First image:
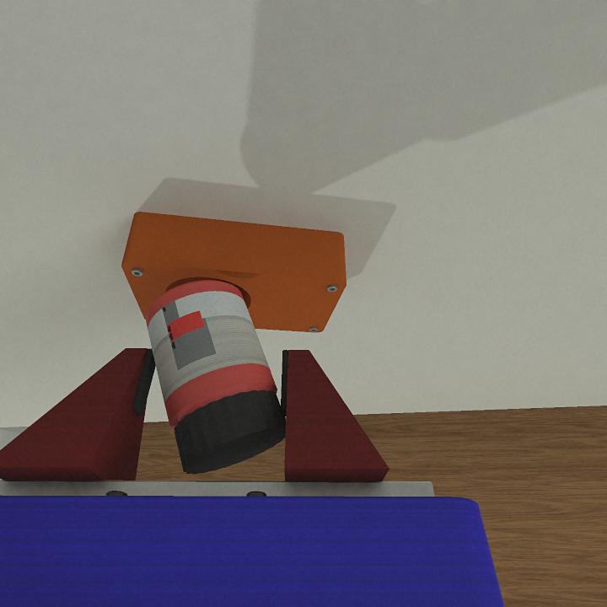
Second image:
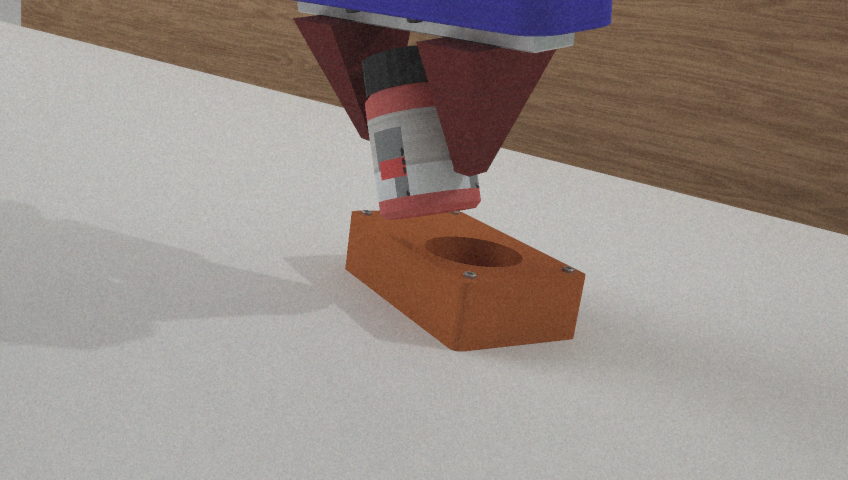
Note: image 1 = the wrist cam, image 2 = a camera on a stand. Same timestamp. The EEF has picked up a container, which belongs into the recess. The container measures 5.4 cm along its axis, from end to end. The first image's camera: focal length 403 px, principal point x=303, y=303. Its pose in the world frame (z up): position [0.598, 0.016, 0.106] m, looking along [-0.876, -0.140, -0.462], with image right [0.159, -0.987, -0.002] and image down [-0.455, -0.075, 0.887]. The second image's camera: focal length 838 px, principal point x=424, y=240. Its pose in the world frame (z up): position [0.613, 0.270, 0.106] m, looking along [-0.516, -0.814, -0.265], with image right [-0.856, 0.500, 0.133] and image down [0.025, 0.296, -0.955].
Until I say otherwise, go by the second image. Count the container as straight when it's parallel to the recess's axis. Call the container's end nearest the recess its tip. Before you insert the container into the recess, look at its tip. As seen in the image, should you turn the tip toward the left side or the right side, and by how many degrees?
The left side, 16 degrees

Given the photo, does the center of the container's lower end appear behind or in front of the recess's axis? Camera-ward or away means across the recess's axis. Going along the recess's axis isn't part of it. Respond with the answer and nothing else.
in front

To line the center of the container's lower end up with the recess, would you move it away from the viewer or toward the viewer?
away

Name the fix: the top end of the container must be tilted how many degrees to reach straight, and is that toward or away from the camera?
15 degrees toward the camera

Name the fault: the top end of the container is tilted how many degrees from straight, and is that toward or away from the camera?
15 degrees away from the camera
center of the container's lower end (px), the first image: x=195, y=306
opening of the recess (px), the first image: x=209, y=298
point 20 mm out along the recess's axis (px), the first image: x=203, y=341
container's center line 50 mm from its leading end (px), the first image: x=234, y=437
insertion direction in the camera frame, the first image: [0.00, -0.89, 0.46]
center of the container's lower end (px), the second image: x=431, y=213
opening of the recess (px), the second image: x=473, y=251
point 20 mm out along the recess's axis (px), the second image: x=481, y=197
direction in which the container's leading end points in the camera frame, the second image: [0.14, 0.99, 0.00]
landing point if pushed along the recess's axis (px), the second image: x=425, y=255
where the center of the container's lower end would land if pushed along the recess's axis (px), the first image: x=199, y=271

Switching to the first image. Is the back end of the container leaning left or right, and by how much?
Right, 20°

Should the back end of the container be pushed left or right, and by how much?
Left, 20°

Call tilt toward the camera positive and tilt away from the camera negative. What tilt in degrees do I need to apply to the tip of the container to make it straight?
+8°
